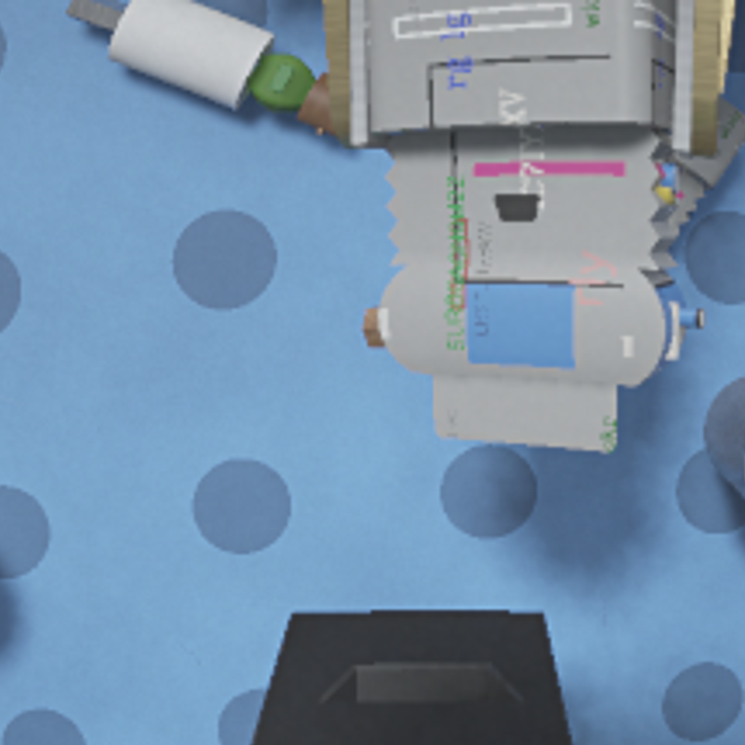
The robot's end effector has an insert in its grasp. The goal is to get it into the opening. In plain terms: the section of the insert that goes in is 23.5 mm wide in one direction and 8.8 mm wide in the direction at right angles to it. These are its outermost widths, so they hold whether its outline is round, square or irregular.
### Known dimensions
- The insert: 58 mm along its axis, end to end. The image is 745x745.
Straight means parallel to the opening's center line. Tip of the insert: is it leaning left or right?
Right.
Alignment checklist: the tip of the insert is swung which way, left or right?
right
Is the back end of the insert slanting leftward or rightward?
It slants leftward.
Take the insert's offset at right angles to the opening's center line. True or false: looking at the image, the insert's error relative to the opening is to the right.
True
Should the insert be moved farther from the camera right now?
No
